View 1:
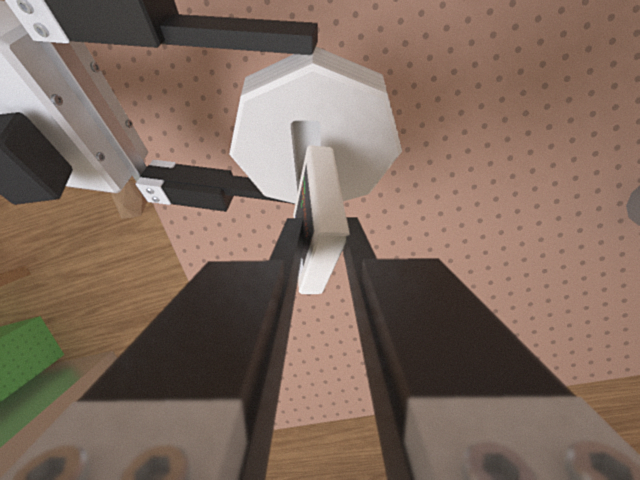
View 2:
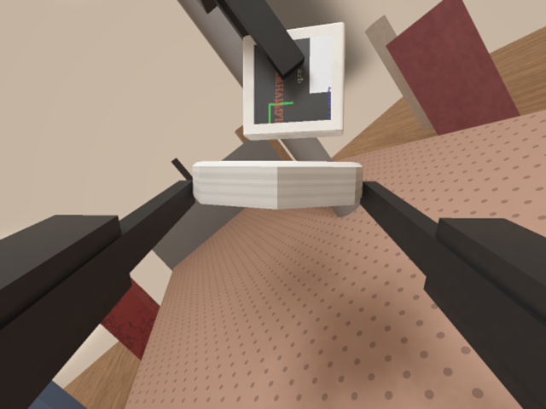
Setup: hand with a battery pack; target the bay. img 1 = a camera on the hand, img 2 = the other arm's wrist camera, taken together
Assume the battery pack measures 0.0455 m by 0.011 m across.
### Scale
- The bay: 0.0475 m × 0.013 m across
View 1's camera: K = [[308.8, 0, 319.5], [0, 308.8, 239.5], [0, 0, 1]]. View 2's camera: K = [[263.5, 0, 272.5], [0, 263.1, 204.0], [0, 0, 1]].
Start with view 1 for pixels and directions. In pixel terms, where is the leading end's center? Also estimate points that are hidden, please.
(310, 184)

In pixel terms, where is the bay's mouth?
(307, 163)

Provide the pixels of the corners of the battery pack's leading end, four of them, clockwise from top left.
(309, 145), (331, 147), (312, 214), (294, 214)

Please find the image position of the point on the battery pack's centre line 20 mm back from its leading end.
(314, 217)

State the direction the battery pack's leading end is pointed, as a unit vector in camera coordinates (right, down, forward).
[-0.10, -0.82, 0.57]

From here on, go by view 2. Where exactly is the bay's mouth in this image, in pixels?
(288, 162)

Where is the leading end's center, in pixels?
(292, 136)

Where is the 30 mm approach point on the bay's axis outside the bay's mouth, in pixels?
(289, 95)

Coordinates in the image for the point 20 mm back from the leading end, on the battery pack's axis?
(293, 92)

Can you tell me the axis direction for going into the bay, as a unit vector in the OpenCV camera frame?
[-0.01, 0.99, 0.14]

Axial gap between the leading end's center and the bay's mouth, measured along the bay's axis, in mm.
12.2 mm

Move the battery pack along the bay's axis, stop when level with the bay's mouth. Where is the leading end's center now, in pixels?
(292, 162)

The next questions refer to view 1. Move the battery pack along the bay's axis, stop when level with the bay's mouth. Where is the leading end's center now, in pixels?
(311, 166)

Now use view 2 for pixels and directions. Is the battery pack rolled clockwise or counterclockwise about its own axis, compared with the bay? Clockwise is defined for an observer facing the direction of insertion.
Clockwise

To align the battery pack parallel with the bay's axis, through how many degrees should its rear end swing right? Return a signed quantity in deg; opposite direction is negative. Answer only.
0.5

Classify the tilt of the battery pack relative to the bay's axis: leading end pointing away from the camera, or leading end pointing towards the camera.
Towards

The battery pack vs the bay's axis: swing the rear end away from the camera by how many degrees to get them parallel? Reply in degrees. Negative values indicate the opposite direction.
-5.5

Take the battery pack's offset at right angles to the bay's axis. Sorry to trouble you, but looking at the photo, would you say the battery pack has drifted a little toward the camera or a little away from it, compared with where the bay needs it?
away

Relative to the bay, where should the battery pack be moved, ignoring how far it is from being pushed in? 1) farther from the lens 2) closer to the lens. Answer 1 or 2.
2

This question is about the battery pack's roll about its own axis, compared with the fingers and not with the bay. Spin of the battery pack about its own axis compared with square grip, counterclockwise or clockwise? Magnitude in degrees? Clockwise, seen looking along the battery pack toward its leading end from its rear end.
12.5 degrees clockwise

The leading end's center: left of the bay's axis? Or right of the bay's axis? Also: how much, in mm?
2.0 mm right

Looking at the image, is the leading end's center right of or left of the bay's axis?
Right

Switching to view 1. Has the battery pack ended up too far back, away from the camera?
Yes

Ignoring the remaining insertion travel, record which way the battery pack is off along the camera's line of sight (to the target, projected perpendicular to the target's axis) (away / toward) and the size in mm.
Away, 2.0 mm

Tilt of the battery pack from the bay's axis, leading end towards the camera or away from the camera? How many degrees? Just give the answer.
0.5 degrees away
